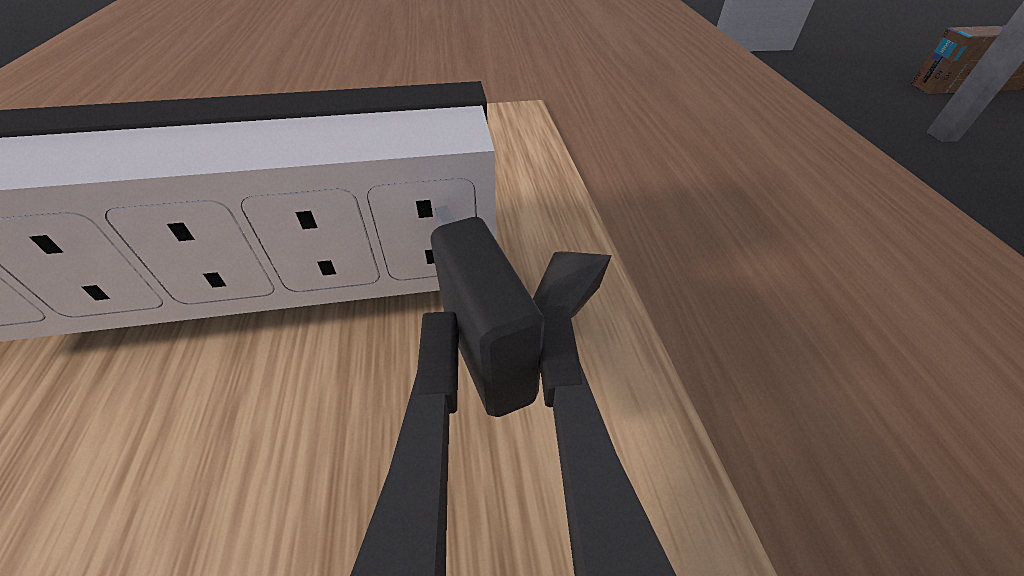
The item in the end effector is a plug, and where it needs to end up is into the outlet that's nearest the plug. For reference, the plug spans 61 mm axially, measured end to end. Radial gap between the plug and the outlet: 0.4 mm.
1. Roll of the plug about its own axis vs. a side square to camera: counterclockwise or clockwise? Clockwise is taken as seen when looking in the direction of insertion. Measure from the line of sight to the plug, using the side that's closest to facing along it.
Clockwise

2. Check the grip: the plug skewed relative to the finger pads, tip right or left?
Left
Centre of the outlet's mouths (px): [428, 234]
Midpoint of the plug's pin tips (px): [445, 237]
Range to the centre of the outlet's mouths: 16.0 cm
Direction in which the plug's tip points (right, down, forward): [-0.40, -0.68, 0.62]
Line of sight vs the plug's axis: 42 deg
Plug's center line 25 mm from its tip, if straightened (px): [450, 288]
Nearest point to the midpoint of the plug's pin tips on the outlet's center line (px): [429, 239]
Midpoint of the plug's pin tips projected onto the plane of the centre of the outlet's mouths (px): [444, 232]
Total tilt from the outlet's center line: 14 deg
